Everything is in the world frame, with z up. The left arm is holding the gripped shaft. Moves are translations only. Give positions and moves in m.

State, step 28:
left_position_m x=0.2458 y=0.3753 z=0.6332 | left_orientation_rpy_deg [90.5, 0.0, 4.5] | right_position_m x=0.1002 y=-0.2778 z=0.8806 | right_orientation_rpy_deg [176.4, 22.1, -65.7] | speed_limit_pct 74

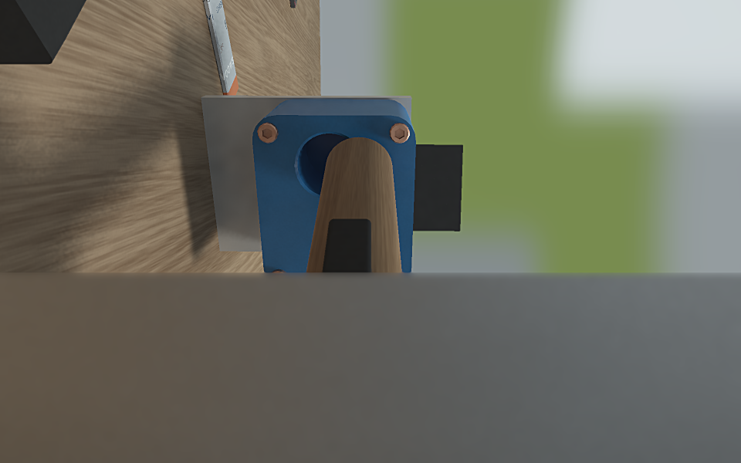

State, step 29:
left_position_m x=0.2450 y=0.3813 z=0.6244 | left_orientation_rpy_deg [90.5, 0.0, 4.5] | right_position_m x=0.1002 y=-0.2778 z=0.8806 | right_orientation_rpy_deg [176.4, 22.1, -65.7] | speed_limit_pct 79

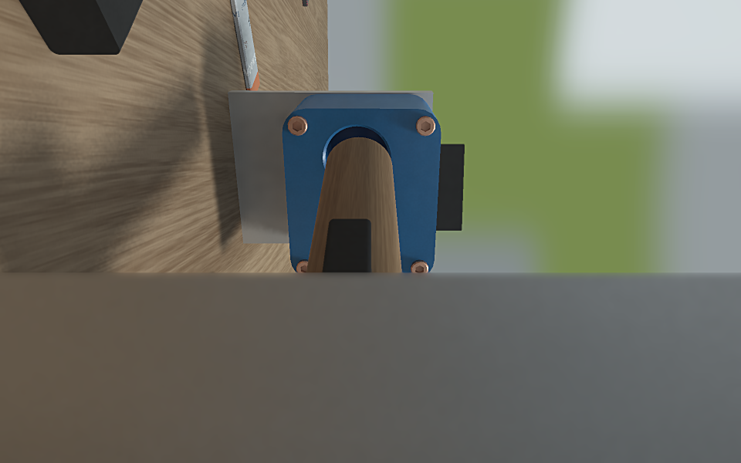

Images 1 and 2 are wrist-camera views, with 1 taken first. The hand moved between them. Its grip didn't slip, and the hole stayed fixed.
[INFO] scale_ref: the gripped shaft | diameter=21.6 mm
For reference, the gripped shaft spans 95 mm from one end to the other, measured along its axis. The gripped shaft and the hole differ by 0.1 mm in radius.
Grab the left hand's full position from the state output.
x=0.2450 y=0.3813 z=0.6244
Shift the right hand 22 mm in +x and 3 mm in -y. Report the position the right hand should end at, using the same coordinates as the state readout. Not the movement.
x=0.1222 y=-0.2808 z=0.8806
